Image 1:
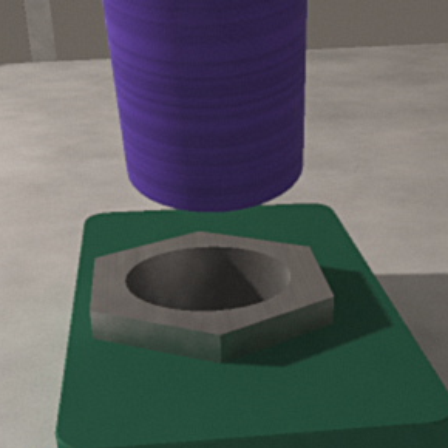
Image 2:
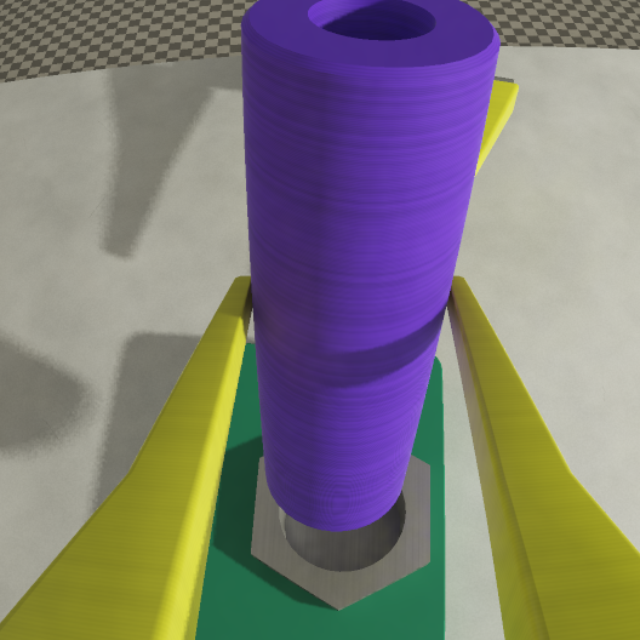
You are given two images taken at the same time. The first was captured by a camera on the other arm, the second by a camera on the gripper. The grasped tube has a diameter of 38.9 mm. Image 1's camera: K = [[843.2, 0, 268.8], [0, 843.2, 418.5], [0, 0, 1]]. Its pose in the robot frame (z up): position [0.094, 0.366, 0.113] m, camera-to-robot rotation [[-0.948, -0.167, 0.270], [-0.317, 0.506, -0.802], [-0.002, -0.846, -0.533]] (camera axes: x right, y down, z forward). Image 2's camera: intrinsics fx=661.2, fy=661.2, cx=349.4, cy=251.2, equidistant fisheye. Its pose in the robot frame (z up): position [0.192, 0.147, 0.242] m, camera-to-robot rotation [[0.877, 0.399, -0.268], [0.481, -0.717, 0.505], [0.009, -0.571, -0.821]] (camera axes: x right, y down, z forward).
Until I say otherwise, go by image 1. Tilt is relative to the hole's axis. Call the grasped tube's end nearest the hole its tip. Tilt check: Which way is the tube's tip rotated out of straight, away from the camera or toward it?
The tip is rotated 14° away from the camera.

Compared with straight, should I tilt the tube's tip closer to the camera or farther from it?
Closer to the camera.

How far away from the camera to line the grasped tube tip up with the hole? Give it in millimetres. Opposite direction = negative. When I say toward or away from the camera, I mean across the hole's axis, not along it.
5.3
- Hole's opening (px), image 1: (208, 276)
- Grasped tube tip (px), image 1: (215, 163)
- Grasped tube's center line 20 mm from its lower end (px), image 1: (210, 74)
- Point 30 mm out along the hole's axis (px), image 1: (203, 151)
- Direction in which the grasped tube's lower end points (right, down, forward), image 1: [0.01, 0.69, 0.73]
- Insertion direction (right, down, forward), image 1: [0.00, 0.85, 0.53]
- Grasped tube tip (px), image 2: (335, 469)
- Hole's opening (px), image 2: (342, 510)
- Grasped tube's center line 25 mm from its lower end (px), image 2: (339, 419)
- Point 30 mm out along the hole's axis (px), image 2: (342, 487)
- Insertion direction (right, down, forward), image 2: [-0.01, 0.57, 0.82]
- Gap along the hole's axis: 28.7 mm
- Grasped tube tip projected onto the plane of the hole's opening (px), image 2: (336, 493)
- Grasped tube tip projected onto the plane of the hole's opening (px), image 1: (219, 284)

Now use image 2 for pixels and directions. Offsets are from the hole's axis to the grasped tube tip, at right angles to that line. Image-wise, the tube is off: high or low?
High

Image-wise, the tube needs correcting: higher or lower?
Lower

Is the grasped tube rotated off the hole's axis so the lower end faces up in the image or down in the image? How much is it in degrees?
14 deg down

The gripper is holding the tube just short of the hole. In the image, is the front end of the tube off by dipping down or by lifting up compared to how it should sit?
down

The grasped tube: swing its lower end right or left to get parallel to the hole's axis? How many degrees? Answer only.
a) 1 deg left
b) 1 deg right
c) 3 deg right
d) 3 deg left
c

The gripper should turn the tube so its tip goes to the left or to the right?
So the tip goes to the right.
